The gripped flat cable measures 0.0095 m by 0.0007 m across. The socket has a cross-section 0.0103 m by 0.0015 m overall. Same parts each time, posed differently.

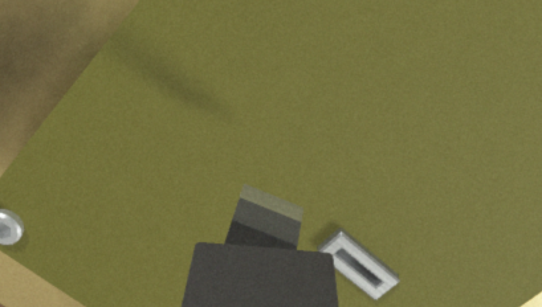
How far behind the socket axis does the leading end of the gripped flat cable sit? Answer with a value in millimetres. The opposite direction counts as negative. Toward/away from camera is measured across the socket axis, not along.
-20

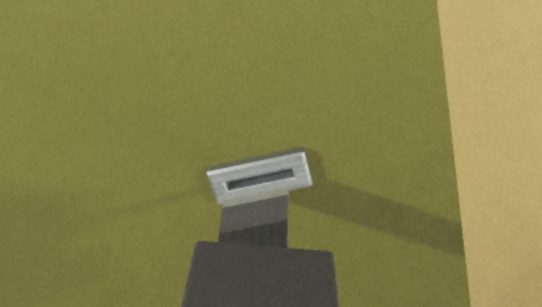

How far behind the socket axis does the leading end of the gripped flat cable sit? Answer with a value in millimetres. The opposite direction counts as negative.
0
